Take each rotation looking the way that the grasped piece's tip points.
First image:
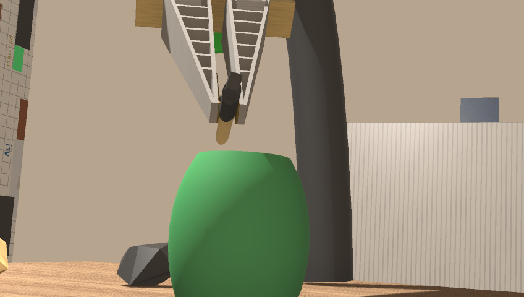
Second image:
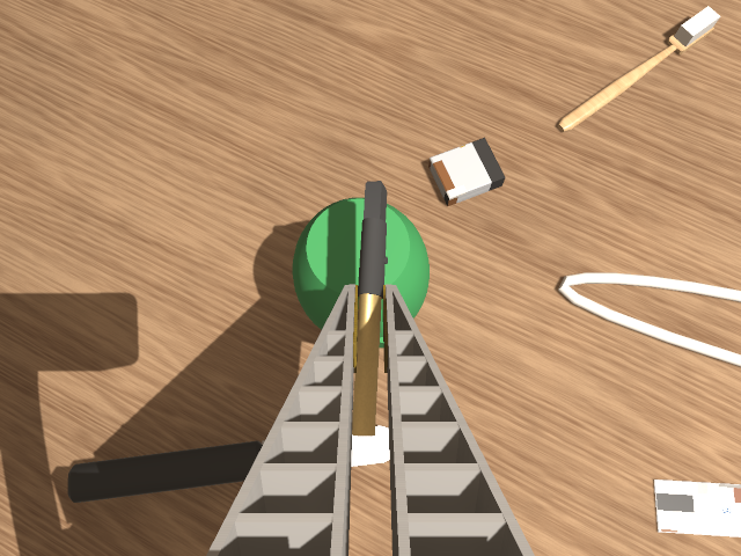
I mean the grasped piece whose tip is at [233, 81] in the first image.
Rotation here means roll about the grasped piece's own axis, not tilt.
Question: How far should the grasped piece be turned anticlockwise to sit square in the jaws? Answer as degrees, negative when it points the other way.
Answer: -14
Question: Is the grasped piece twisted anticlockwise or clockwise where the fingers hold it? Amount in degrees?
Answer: Anticlockwise, 14°
